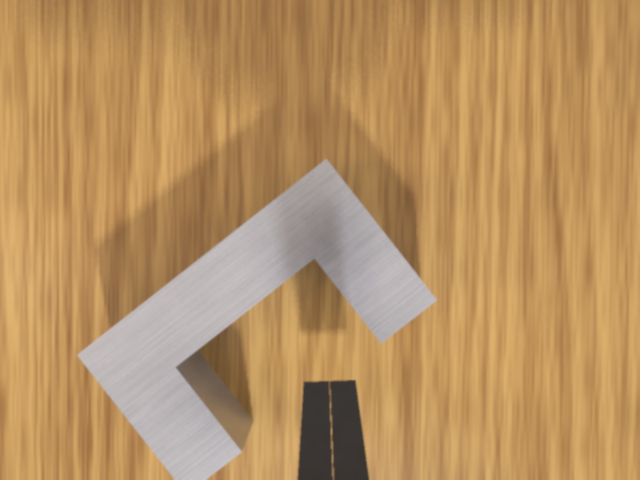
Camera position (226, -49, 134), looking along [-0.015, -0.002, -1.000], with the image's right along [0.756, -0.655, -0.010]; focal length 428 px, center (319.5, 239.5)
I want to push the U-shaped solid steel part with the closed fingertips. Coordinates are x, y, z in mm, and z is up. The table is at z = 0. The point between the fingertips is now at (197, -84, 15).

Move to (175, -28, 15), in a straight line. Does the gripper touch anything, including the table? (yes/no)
yes

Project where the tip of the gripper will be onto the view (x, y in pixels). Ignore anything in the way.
(138, 296)

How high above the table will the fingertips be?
15 mm

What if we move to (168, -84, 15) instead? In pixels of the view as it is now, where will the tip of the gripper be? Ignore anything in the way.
(252, 463)
